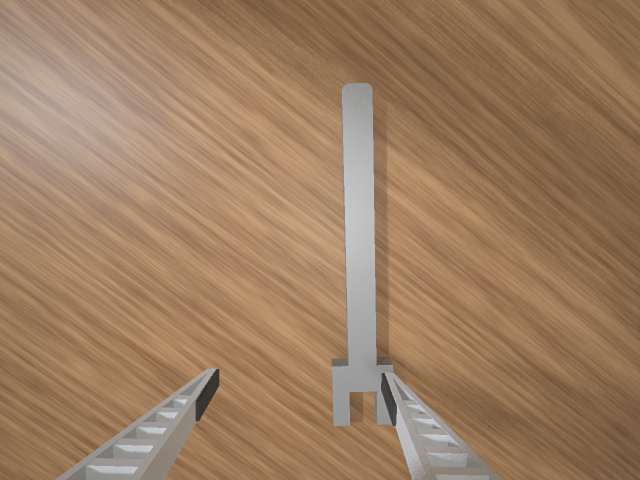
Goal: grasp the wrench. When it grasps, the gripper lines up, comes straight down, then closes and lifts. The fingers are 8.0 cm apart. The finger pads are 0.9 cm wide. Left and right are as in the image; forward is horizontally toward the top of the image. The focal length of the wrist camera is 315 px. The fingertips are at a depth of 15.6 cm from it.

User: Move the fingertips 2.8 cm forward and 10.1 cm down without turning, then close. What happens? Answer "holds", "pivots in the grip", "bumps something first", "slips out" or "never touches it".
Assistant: bumps something first

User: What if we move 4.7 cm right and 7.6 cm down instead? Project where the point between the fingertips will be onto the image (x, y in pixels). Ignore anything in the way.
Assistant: (370, 322)

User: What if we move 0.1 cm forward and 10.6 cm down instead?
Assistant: (309, 308)

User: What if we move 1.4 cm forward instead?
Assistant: (300, 352)

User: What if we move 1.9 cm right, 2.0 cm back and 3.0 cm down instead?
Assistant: (335, 382)
